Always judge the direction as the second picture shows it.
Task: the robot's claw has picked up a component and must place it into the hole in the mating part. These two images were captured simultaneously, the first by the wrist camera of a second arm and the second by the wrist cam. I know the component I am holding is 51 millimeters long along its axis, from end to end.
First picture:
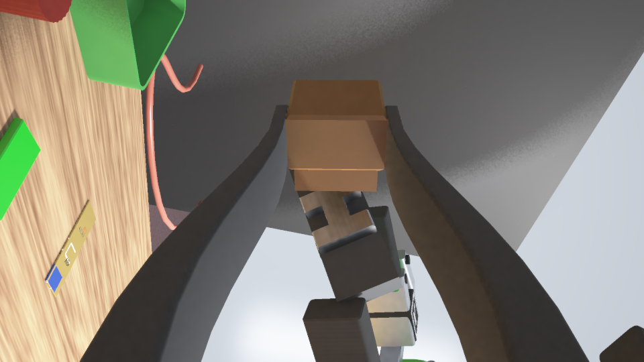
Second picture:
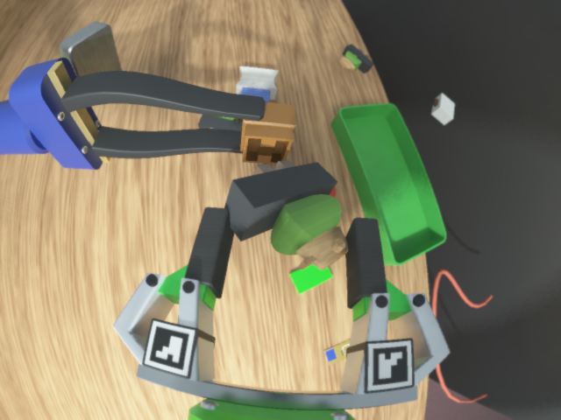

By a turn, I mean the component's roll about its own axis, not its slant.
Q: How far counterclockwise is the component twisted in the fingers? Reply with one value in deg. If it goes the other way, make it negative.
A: -26

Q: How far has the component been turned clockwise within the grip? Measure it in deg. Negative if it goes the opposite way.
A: 26
